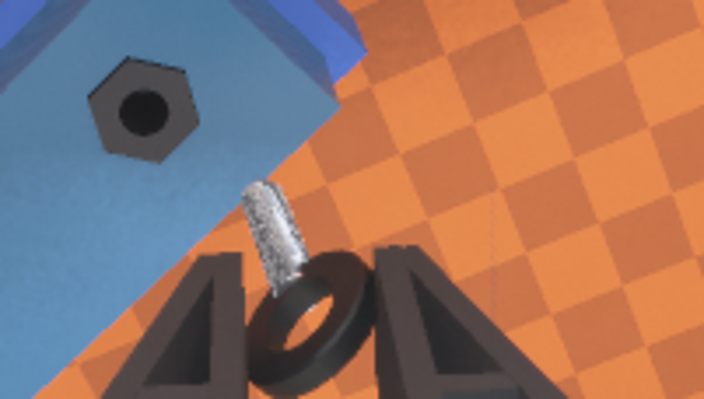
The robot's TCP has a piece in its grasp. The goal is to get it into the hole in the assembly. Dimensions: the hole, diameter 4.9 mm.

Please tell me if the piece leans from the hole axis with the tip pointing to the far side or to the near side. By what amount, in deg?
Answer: 4 deg to the near side
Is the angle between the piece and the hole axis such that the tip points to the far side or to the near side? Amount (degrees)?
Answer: 4 deg to the near side
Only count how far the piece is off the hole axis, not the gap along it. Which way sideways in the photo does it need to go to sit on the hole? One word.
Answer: left
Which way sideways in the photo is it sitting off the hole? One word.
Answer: right
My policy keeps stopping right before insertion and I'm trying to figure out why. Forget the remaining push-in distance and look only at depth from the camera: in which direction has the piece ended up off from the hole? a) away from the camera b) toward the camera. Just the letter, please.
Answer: a
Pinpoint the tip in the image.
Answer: [262, 199]
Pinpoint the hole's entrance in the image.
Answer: [144, 112]
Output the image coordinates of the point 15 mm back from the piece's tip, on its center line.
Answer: [293, 282]
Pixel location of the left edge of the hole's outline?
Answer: [119, 115]
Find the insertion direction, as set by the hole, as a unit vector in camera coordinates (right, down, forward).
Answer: [-0.03, -0.43, 0.90]
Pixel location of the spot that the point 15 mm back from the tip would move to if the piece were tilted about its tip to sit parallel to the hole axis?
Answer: [277, 273]
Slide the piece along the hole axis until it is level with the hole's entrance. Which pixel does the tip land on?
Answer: [247, 118]
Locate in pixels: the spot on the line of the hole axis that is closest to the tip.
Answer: [147, 192]
